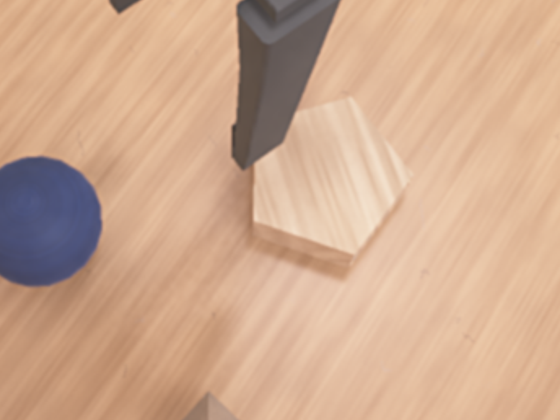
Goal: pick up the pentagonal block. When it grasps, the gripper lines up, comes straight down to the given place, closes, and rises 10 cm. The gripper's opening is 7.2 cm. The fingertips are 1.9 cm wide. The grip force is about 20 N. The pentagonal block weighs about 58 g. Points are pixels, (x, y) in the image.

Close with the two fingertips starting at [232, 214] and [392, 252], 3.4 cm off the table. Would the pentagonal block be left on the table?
Yes.
